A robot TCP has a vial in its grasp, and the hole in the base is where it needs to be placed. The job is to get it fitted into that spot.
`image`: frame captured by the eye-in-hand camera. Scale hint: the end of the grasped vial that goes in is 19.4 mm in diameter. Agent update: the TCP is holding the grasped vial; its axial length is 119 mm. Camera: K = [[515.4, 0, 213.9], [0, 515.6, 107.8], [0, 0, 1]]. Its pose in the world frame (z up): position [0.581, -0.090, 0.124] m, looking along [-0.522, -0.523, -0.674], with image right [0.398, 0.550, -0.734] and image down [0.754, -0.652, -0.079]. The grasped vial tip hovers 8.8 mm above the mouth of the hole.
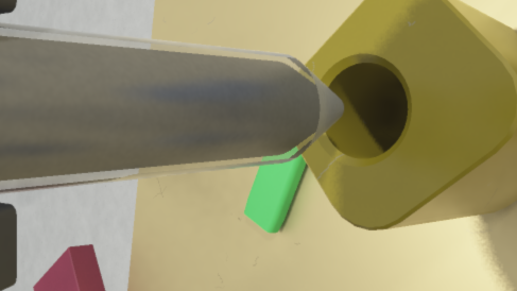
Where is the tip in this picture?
(333, 108)
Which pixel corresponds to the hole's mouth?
(357, 109)
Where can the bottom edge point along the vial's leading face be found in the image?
(332, 120)
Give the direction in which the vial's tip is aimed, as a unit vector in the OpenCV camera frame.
[0.74, 0.00, 0.67]
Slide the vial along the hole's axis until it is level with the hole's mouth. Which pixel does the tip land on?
(357, 111)
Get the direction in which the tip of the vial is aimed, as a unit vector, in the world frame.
[-0.05, 0.06, -1.00]
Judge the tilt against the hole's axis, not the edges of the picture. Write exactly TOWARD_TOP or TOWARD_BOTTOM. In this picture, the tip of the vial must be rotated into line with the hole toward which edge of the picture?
TOWARD_BOTTOM
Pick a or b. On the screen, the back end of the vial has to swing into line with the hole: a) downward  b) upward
b
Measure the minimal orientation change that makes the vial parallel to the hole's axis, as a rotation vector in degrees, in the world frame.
[-3, -3, 0]
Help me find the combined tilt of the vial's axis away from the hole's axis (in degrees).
5
